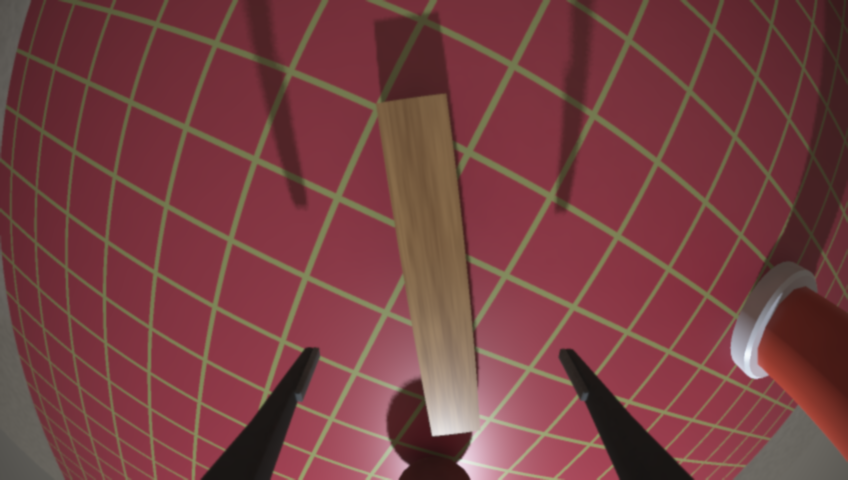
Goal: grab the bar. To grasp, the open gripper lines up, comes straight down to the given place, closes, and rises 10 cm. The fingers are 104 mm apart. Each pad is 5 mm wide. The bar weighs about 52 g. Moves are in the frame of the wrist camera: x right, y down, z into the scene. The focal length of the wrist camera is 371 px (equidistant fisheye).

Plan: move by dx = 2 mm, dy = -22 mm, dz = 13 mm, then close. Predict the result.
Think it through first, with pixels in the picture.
Open fingertips: (329, 296) and (555, 298)
Their height above the table: 14 mm
Way in: clear.
The fingers overlap it by 6 mm from their tips.
Width at the pads: 26 mm
Once gripped, the pads press on it about 10° from head-on.
Weight: about 52 g
Center of mass: (438, 291), 2 mm horizontally from the middle of where it's gripped
The pads can hold that.
Answer: It's held firmly, and lifts cleanly.
